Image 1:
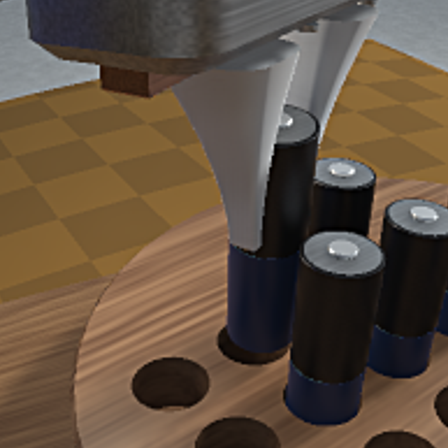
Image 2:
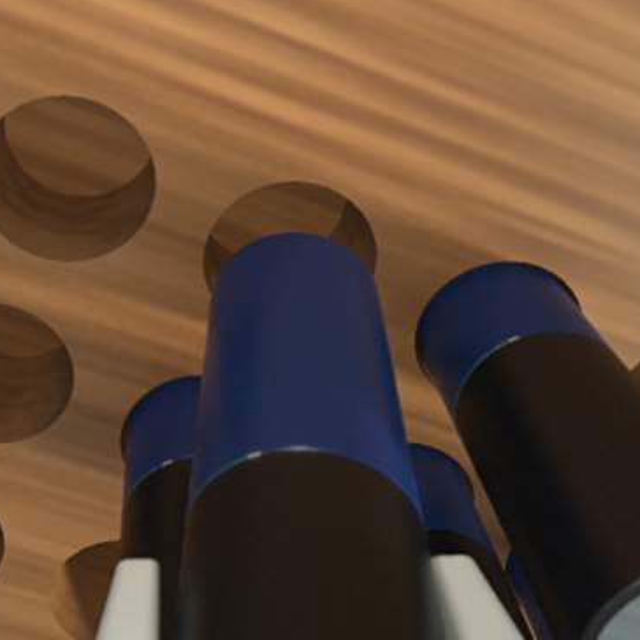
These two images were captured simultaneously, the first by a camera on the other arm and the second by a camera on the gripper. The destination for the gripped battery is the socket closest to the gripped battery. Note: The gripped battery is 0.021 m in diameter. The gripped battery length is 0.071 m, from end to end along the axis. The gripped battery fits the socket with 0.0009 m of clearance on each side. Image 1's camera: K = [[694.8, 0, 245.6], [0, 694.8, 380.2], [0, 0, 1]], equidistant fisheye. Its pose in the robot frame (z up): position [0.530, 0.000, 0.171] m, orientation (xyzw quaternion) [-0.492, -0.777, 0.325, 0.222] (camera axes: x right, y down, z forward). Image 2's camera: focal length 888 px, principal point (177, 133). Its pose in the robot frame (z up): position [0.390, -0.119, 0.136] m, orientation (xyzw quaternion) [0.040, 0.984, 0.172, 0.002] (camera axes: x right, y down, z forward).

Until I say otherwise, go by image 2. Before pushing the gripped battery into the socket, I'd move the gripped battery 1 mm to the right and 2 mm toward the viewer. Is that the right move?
No. Swing the gripped battery's tail end 7 degrees to the right and 2 degrees toward the viewer, pivoting on its tip. Then make that move, and slide it straight in.
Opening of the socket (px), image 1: (253, 340)
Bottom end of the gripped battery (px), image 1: (261, 327)
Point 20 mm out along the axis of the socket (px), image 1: (255, 288)
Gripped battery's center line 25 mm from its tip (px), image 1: (266, 265)
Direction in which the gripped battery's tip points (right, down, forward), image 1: [-0.03, 0.63, 0.77]
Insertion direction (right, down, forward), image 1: [-0.03, 0.72, 0.69]
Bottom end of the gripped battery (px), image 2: (294, 303)
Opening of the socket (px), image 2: (289, 261)
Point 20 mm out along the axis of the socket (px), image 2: (313, 347)
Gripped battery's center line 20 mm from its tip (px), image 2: (298, 413)
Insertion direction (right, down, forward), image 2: [-0.01, -0.34, 0.94]
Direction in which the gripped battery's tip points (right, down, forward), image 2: [0.10, -0.40, 0.91]
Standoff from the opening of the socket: 6 mm
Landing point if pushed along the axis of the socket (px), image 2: (287, 278)
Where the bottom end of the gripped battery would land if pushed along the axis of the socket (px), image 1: (260, 343)

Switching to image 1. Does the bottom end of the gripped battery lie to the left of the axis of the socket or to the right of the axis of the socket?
Right

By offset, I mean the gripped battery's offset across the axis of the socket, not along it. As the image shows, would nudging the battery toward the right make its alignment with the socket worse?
Yes
